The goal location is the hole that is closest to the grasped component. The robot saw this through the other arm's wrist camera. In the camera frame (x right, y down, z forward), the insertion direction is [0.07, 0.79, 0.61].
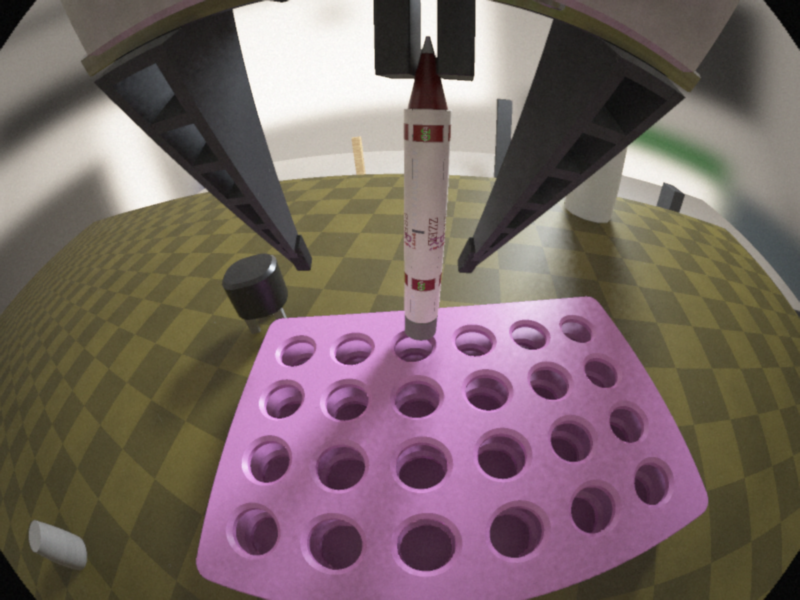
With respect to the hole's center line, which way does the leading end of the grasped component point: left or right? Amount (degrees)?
left, 4 deg

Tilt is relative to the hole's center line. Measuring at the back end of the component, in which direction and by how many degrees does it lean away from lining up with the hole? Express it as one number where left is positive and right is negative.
-4°

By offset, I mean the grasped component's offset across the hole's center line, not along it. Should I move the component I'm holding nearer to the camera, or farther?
I should move it nearer.

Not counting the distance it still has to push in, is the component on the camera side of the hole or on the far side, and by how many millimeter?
On the far side, 8.7 mm.

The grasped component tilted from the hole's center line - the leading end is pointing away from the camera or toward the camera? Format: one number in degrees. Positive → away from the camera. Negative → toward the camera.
+2

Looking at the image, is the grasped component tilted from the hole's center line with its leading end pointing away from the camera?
yes

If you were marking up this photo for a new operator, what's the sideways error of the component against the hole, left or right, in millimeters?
Right, 3.7 mm

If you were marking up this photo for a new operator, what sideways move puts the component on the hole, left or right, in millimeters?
Left, 3.7 mm

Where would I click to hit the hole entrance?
(413, 344)

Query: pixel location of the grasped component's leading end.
(420, 330)

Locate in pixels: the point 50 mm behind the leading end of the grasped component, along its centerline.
(424, 237)

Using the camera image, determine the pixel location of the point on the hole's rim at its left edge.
(393, 345)

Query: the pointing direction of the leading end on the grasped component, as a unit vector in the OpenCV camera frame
[0.01, 0.78, 0.63]

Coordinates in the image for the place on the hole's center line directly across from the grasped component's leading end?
(413, 343)

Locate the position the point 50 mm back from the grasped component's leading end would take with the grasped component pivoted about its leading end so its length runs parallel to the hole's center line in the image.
(416, 236)

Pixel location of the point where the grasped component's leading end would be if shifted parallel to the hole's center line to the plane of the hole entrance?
(420, 331)

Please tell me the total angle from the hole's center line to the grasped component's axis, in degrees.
4 deg

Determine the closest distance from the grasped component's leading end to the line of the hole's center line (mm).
9.4 mm
